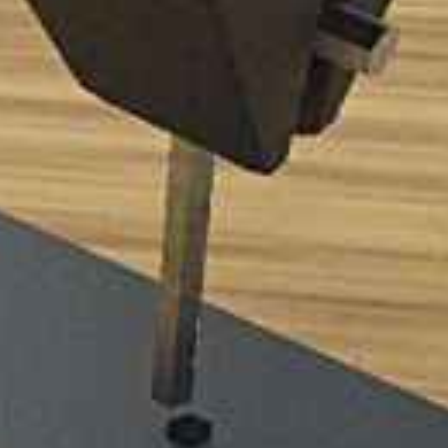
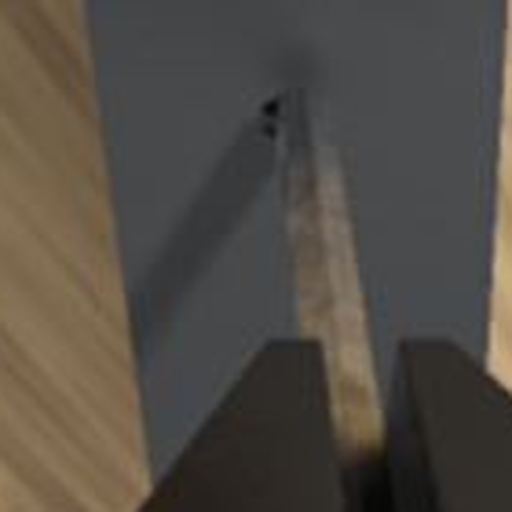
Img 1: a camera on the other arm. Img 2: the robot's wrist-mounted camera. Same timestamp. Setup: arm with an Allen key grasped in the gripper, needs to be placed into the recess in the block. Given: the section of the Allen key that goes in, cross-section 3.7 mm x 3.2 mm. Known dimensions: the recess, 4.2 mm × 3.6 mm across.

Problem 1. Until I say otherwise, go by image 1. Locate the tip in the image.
(172, 394)

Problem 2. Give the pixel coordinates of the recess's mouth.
(189, 430)

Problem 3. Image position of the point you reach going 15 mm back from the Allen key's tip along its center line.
(184, 251)

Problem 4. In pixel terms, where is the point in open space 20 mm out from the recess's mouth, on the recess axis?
(207, 239)

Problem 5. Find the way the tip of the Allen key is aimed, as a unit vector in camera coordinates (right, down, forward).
[0.07, 0.65, 0.76]

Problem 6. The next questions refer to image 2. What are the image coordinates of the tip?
(302, 107)

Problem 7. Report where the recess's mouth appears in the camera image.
(290, 117)

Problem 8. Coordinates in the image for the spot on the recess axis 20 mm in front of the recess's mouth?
(314, 327)

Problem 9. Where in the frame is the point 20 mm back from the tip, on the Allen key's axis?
(330, 325)

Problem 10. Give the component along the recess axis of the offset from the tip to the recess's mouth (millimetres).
2 mm

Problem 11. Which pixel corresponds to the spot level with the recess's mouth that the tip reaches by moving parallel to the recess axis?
(299, 88)

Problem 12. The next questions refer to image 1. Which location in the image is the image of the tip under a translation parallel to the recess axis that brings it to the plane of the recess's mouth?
(170, 414)

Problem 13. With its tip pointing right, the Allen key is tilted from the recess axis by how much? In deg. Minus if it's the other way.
0

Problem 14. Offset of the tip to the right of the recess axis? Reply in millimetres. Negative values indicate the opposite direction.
-2

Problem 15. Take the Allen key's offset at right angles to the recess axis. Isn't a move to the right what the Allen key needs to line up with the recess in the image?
Yes

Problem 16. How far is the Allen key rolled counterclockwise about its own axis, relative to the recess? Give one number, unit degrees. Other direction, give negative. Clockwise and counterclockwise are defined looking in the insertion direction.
-5

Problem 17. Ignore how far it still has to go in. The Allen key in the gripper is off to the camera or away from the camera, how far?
Away from the camera, 2 mm.

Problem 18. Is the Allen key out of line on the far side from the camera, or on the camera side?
On the far side from the camera, 2 mm.
